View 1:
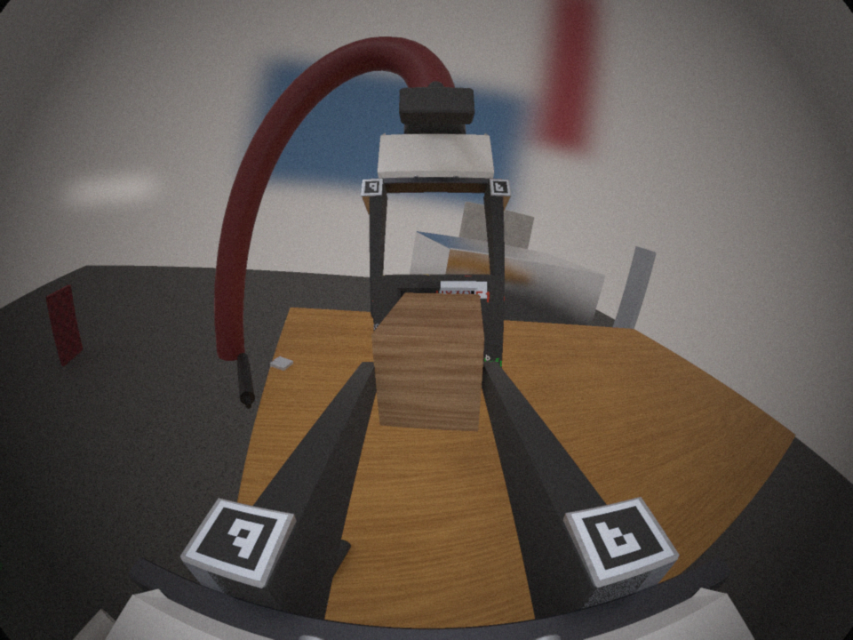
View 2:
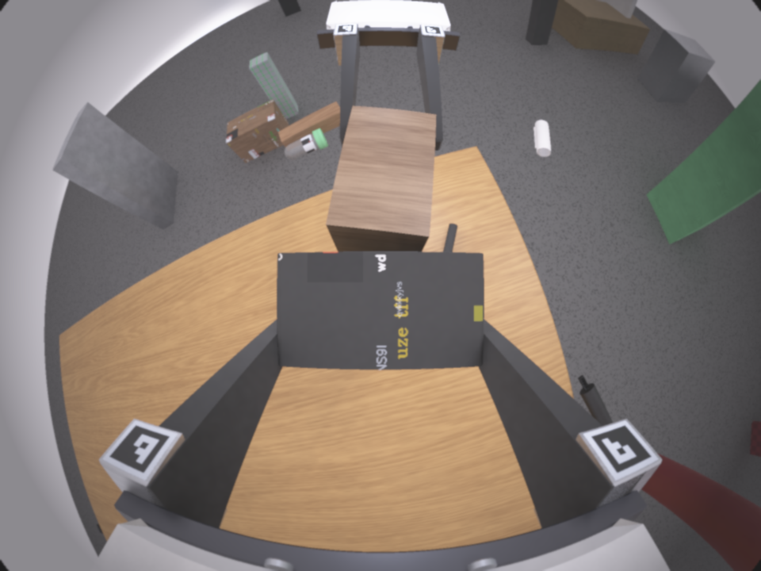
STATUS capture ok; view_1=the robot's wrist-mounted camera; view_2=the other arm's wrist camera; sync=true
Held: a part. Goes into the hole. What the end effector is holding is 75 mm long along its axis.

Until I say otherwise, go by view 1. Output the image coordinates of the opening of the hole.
[437, 327]

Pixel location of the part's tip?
[441, 328]

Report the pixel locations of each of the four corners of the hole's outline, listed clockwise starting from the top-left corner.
[400, 291], [474, 290], [473, 362], [401, 363]

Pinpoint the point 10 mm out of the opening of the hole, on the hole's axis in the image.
[438, 330]

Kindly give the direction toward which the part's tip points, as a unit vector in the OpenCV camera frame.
[0.13, -0.31, 0.94]

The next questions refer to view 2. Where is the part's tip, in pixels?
[377, 246]

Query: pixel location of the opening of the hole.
[382, 261]

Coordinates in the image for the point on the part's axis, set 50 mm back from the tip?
[388, 166]

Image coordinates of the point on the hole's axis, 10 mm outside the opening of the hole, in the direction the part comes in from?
[382, 242]

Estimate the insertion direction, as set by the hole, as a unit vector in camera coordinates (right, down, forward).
[0.00, 1.00, -0.03]

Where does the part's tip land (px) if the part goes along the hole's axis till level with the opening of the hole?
[377, 260]

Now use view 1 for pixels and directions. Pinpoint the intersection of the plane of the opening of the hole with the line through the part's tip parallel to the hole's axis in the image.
[441, 326]

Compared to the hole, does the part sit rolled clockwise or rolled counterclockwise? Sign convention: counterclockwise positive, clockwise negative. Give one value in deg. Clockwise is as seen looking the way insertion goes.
0

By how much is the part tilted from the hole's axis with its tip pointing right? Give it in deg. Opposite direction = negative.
7

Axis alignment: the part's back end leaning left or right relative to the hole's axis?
left

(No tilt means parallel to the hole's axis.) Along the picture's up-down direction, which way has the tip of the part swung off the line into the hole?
Upward

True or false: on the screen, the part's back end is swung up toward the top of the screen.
False

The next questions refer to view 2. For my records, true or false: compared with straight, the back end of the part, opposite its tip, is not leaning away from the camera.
False

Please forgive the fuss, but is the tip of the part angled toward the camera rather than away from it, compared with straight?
Yes

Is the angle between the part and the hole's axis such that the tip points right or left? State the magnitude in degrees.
left, 7 degrees
